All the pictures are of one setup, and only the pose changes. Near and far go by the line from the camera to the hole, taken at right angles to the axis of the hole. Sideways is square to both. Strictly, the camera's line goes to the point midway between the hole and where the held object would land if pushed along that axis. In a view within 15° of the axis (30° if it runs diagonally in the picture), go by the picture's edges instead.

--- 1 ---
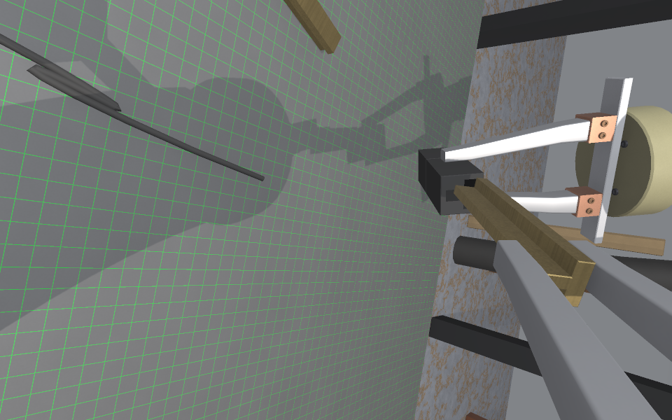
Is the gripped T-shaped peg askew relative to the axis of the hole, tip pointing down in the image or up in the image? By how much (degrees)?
1° down

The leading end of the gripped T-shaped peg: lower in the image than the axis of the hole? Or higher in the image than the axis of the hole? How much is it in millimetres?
6.6 mm higher

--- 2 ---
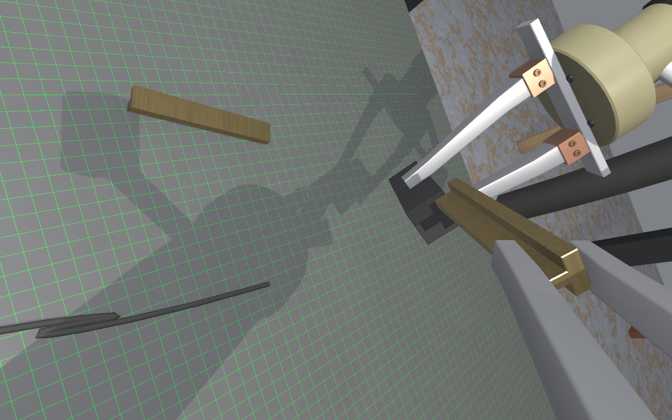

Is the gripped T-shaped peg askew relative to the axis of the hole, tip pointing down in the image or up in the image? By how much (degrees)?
3° down

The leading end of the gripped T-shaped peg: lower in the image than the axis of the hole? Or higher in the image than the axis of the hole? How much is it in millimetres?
15.8 mm higher

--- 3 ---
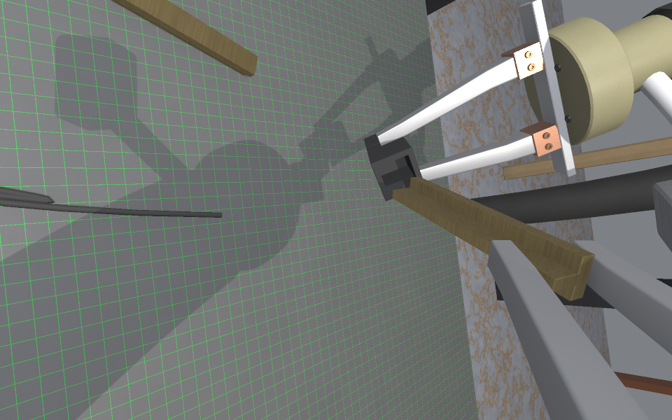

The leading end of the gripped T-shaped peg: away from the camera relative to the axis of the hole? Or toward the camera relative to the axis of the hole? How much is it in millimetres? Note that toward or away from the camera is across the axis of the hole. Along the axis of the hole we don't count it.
5.3 mm away

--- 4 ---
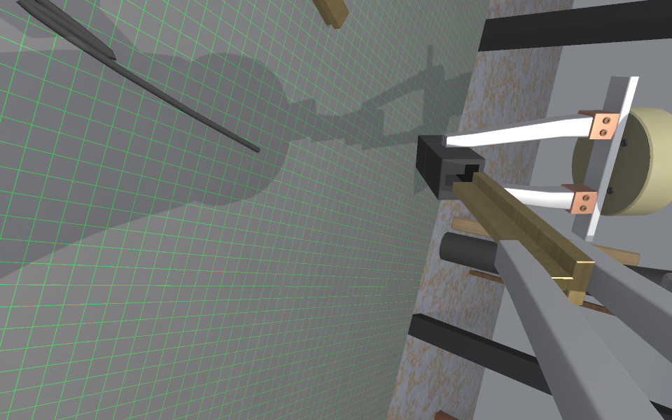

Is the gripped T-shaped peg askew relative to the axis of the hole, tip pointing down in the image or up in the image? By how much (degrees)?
0°

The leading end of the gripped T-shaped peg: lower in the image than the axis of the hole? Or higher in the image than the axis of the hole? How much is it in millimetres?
0.0 mm

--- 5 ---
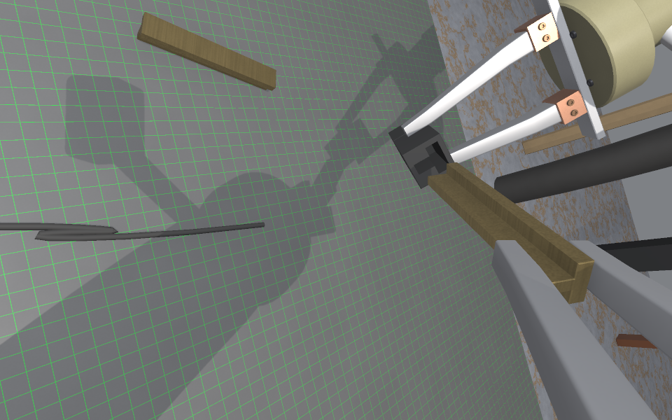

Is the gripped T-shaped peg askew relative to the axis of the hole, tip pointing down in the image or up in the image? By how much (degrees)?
3° up

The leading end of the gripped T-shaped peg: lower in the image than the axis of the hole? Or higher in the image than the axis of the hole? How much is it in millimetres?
3.5 mm lower

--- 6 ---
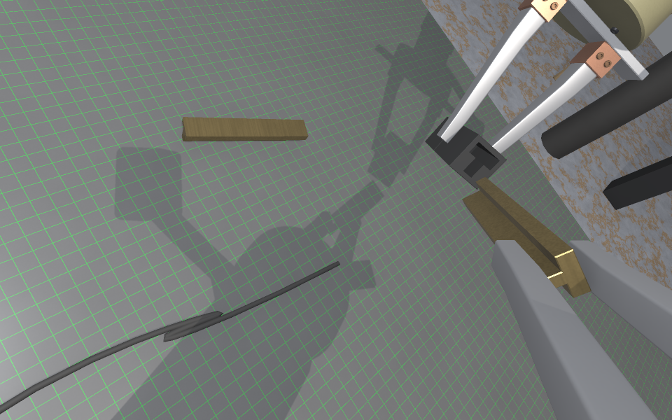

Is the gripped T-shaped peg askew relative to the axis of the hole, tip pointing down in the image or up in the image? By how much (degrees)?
4° down

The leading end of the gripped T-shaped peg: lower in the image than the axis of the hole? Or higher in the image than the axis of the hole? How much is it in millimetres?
13.0 mm lower

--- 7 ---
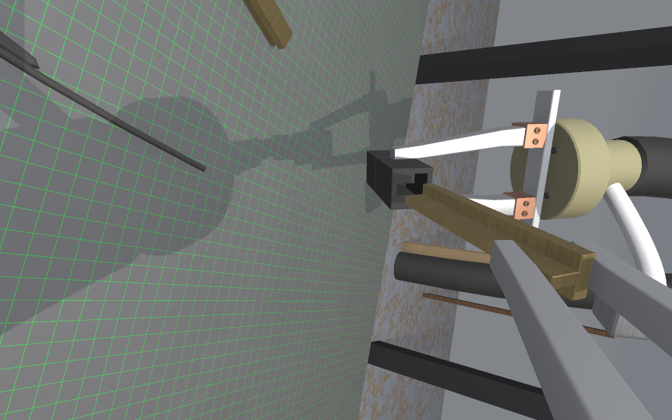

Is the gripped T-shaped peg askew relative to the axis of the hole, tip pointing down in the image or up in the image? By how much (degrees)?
0°

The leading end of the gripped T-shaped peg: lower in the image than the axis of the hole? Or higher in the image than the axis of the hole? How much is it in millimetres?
1.5 mm lower

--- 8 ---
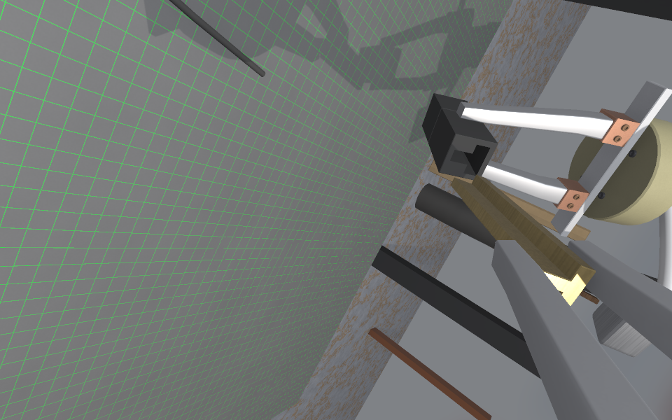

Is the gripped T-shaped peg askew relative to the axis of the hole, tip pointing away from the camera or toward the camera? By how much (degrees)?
9° away

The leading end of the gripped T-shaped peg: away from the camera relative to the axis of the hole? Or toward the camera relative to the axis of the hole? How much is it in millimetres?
8.8 mm away
